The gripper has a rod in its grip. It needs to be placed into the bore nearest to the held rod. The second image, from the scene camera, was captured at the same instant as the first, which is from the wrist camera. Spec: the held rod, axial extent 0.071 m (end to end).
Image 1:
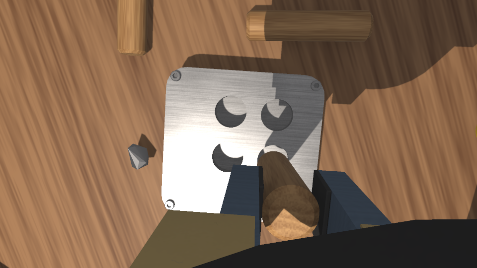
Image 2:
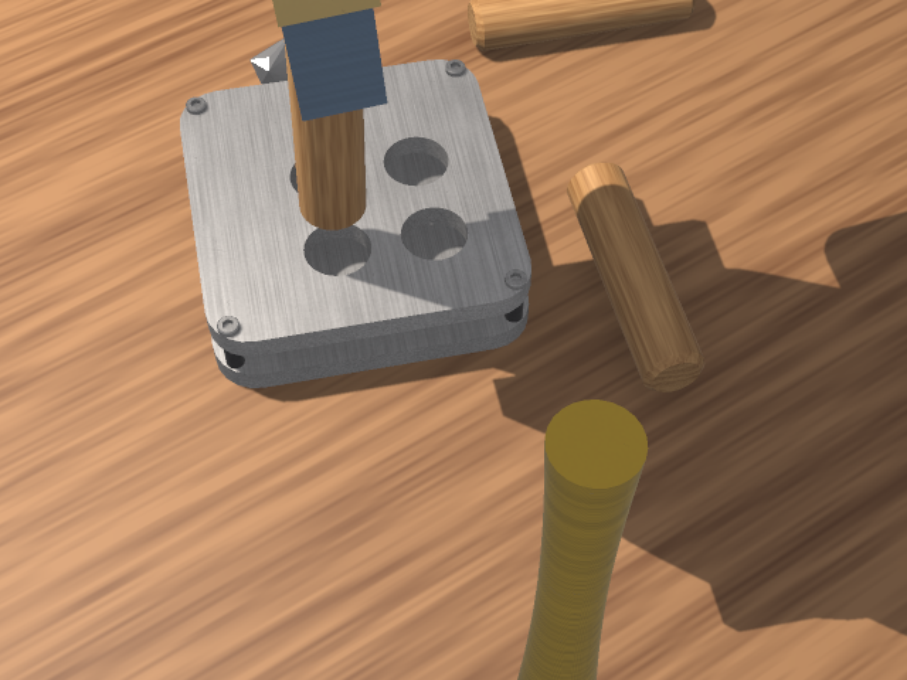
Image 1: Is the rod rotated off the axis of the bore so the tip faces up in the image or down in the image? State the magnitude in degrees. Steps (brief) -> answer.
Tip at x=273, y=166
50 mm back along its center line: x=283, y=194
If it were straight, that would be at x=280, y=197
The difference has a component of 2.8 px up in the image
At about 2.66 px/mm, that's 2.8 / 2.66 = 1.1 mm
Its back end leans asin(1.1 / 50) = 1° that way, so its tip points down in the image
Answer: Down, 1°
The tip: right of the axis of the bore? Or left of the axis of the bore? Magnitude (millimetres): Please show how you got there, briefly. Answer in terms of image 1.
Tip at x=273, y=166, bore at x=273, y=160
Gap along the axis ≈ 15.8 mm
Pushed straight in, it lands at x=271, y=160
Its miss has a component of 1.5 px left
Scale that way ≈ 1.73 px/mm
Offset = 1.5 / 1.73 = 0.9 mm
Answer: Left, 0.9 mm
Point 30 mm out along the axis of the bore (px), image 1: x=276, y=173
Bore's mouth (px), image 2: x=337, y=248
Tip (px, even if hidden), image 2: x=333, y=208
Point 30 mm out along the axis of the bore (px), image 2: x=330, y=175
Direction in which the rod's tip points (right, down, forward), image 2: [-0.03, 0.56, 0.83]
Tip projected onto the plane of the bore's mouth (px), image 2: x=336, y=246
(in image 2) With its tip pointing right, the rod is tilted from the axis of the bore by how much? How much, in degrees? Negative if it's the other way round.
-1
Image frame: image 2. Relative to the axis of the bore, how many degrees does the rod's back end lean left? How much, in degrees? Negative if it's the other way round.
-1
